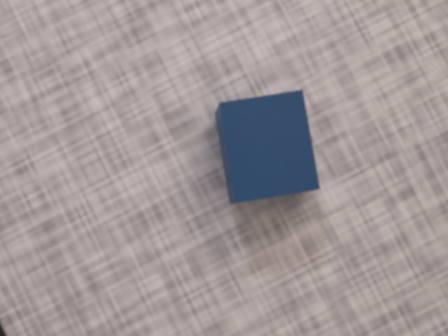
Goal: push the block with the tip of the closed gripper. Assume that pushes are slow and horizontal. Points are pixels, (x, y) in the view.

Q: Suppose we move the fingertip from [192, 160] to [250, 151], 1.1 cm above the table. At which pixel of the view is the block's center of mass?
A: [264, 149]

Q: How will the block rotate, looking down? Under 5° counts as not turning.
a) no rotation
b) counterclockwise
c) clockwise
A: a
